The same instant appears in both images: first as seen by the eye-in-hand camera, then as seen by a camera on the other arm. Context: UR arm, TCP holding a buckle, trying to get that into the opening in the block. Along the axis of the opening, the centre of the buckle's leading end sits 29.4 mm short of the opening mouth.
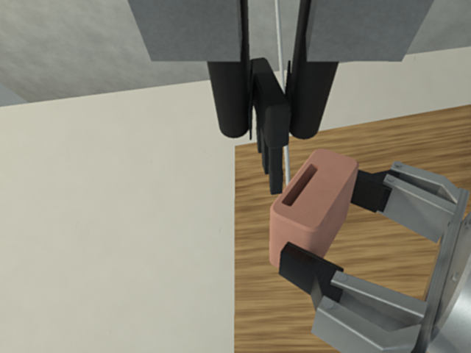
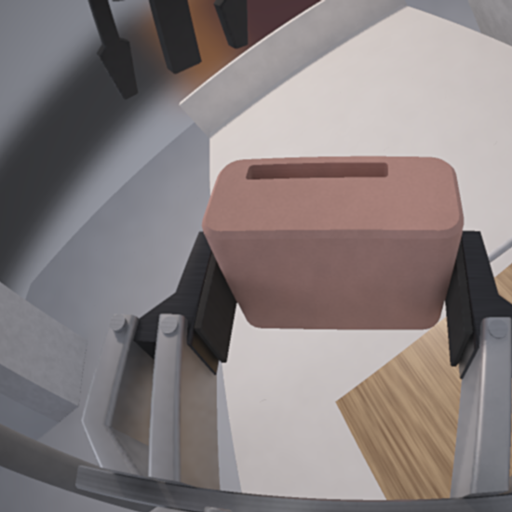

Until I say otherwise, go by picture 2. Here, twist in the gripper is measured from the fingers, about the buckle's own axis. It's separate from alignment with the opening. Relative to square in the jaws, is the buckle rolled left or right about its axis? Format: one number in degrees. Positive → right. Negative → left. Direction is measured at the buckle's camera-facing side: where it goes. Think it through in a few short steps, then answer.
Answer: Across its leading end, its midline runs from (122, 97) to (244, 42)
Square in the fingers, that would run from (120, 92) to (249, 45)
So it's rolled about 12° right
Final answer: +12

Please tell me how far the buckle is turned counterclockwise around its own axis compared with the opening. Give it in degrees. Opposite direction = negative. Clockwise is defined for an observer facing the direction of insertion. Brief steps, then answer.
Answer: Across its leading end, its midline runs from (122, 97) to (244, 42)
Matched to the opening, that would run from (127, 76) to (250, 59)
So it's rolled about 42° counterclockwise
Final answer: +42

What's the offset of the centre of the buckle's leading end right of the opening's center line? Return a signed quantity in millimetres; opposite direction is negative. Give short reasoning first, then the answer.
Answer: Leading end at (184, 66), opening at (316, 170)
Gap along the axis ≈ 29.4 mm
Pushed straight in, it lands at (215, 163)
Its miss has a component of 96.9 px left
Scale that way ≈ 3.94 px/mm
Offset = 96.9 / 3.94 = 24.6 mm
Final answer: -24.6

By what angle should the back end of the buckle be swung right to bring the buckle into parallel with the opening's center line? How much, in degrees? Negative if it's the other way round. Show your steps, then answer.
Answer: Leading end at (184, 66)
10 mm back along its center line: (174, 27)
If it were straight, that would be at (173, 27)
The difference has a component of 0.4 px right
At about 4.68 px/mm, that's 0.4 / 4.68 = 0.1 mm
Its back end leans asin(0.1 / 10) = 1° that way, so its leading end points left
Final answer: -1

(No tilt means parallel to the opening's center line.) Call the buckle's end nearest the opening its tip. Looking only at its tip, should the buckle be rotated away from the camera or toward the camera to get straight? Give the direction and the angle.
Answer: Away from the camera, 2°

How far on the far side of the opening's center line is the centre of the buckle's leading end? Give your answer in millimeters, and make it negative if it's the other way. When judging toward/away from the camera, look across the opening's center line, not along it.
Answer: +13.0

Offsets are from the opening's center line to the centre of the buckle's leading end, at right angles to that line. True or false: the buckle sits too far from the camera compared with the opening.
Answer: True
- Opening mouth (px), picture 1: (301, 183)
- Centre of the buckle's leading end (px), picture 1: (269, 169)
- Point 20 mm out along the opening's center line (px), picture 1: (304, 154)
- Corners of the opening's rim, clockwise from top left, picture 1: (310, 163), (320, 166), (290, 207), (280, 202)
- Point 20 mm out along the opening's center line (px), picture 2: (307, 102)
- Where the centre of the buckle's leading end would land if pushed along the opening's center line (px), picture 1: (268, 214)

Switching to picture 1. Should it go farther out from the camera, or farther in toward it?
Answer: Farther out from the camera, 23.0 mm.

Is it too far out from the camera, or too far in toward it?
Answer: Too far in toward the camera, 23.0 mm.

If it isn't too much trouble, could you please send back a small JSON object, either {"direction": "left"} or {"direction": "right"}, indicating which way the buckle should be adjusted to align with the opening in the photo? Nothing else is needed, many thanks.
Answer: {"direction": "right"}
